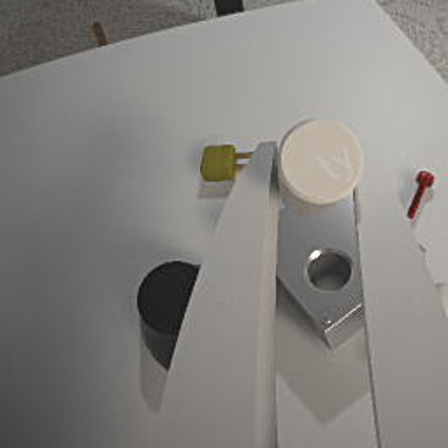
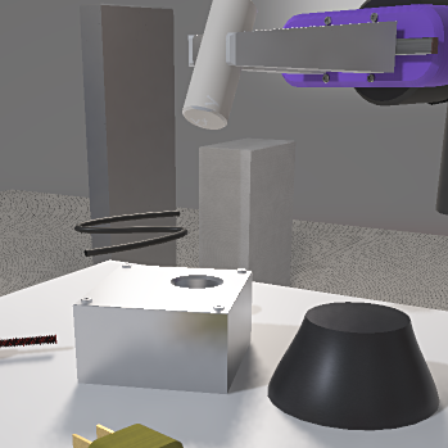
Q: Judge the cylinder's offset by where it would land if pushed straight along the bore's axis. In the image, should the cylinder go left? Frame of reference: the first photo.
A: No

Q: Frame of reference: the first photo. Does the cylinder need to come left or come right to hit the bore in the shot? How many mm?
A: Right, 2.2 mm

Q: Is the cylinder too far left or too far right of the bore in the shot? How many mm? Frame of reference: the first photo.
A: Left, 2.2 mm

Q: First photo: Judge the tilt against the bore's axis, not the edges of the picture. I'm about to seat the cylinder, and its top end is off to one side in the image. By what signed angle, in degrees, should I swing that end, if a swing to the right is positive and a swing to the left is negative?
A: -5°

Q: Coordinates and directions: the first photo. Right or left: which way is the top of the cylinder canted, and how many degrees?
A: Right, 5 degrees

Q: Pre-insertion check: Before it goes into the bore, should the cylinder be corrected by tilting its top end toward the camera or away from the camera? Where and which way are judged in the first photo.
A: Its top end should be tilted 31° away from the camera.

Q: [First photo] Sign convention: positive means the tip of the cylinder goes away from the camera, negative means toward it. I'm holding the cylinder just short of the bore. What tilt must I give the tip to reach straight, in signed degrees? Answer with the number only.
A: -31

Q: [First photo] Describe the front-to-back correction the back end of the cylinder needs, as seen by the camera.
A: Leaning away from the camera

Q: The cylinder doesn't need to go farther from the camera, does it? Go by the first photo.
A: Yes, it does.
